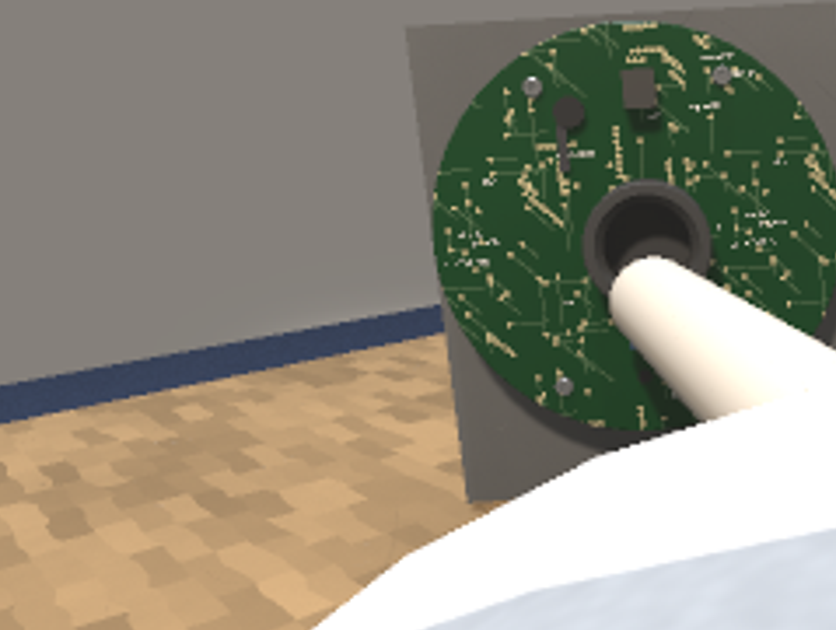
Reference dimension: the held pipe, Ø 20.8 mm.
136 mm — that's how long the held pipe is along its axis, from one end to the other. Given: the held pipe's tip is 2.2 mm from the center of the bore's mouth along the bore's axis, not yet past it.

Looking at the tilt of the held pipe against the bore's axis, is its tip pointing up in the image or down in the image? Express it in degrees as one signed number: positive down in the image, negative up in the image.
1

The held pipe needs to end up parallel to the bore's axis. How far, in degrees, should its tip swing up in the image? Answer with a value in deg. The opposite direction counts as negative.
1

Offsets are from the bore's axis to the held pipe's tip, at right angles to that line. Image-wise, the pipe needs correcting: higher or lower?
Higher

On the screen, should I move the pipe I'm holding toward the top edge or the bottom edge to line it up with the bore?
top

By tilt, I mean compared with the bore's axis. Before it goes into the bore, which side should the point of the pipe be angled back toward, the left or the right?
It should be angled back toward the right.

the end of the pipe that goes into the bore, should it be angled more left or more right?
right

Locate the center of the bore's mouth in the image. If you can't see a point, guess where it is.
x=647, y=247

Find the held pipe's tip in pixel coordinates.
x=653, y=301

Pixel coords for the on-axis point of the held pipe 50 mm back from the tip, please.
x=701, y=339

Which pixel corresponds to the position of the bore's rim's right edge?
x=692, y=247

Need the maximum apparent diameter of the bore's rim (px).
90 px

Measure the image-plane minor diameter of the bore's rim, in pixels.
88 px

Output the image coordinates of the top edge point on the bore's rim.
x=646, y=202

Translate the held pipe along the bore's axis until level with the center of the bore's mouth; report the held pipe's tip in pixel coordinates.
x=653, y=299

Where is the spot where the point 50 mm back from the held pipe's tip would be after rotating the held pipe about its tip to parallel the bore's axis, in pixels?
x=649, y=348

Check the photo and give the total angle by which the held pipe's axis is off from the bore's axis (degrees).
11°
